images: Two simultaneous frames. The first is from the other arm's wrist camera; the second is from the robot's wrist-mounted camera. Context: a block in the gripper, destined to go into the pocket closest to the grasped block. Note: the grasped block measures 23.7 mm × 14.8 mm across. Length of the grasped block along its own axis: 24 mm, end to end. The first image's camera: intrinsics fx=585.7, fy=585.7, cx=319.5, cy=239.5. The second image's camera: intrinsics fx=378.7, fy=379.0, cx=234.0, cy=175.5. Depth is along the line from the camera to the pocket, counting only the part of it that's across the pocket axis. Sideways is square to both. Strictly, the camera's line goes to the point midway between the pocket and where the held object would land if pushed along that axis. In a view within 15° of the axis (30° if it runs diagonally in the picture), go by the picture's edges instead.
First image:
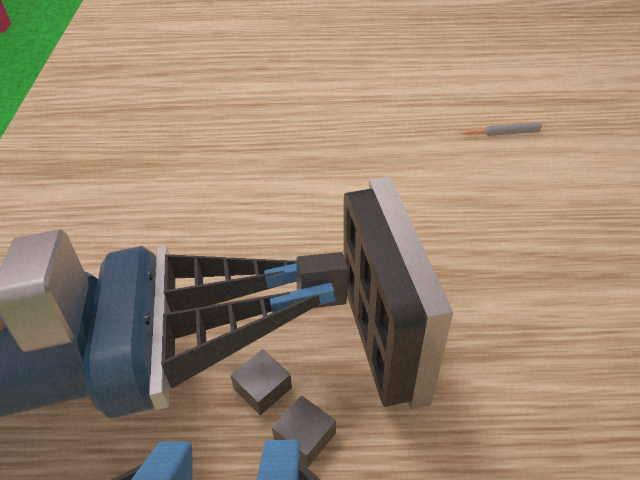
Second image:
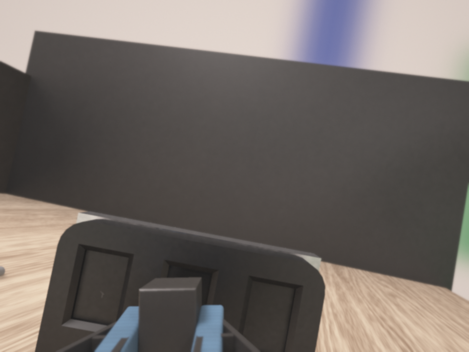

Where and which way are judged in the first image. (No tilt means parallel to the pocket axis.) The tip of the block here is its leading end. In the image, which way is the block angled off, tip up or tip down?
Tip down
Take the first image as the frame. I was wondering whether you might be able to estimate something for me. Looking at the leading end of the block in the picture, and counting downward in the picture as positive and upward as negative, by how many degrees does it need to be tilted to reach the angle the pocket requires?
-4.2°
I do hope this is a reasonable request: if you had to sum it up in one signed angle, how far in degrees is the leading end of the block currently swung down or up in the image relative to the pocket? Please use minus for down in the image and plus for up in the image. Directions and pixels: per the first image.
-4.2°
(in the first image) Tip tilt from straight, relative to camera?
3.5° away from the camera.
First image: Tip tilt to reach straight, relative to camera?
3.5° toward the camera.
